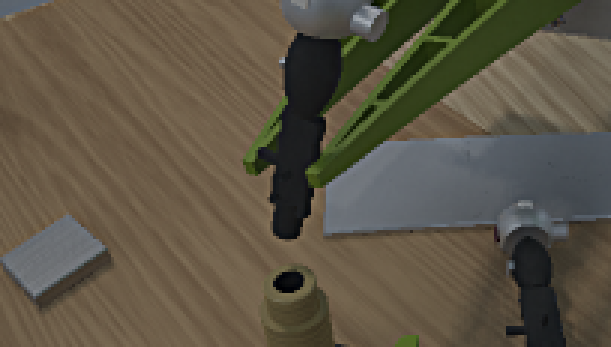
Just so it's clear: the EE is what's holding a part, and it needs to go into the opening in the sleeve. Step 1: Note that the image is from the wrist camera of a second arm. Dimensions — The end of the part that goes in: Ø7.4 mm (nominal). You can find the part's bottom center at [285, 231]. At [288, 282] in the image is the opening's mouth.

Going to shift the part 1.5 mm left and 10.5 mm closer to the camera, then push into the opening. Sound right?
No. Tilt the part's back end 14 degrees left, pivoting on its bottom. Then make that move, and push it straight in.

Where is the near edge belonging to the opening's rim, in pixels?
[290, 293]

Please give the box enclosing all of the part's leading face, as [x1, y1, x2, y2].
[270, 221, 300, 240]

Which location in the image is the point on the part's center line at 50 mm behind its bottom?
[316, 45]

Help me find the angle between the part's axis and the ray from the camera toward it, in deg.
52 degrees

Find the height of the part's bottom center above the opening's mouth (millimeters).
6.8 mm

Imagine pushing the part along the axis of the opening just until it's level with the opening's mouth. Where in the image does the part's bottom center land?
[289, 252]
